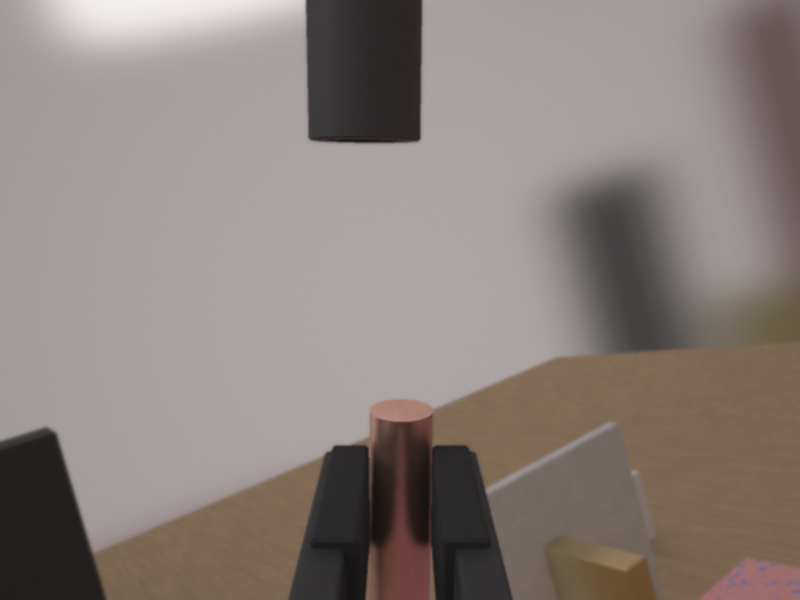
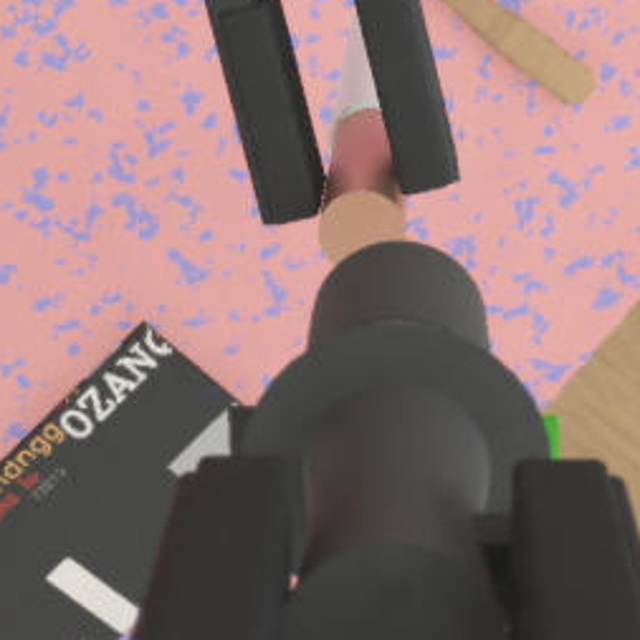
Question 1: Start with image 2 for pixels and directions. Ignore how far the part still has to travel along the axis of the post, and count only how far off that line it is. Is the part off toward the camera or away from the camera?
toward the camera

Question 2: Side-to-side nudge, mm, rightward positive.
-5.2 mm
